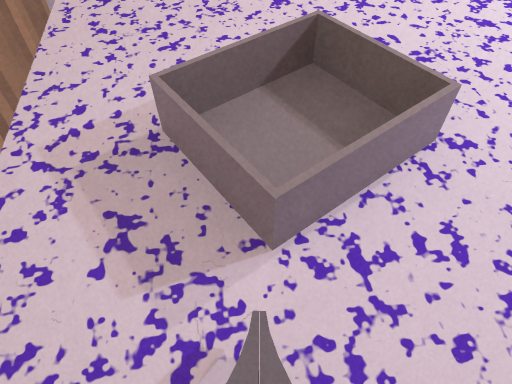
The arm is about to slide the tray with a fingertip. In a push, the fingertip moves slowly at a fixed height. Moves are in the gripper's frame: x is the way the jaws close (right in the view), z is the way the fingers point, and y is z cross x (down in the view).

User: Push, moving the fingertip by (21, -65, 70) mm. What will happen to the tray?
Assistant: It slides along with almost no turn.
